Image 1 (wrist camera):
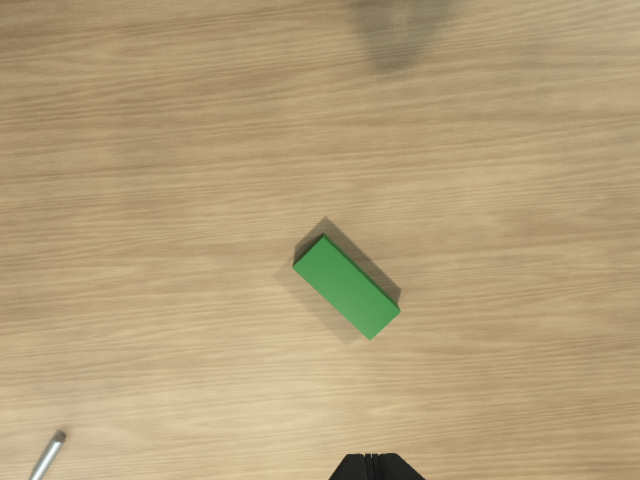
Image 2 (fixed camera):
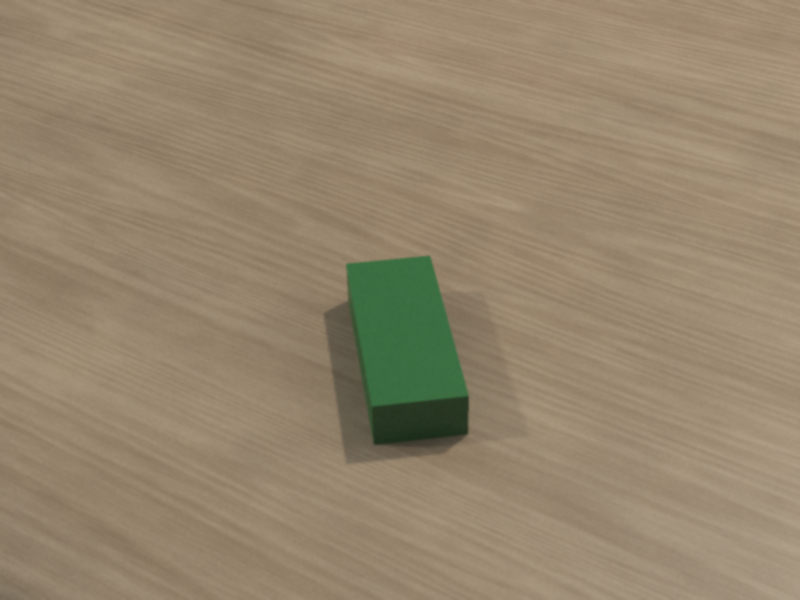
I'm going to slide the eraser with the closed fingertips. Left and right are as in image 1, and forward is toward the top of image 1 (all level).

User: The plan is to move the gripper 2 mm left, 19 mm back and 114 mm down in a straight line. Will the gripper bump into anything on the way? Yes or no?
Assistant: No
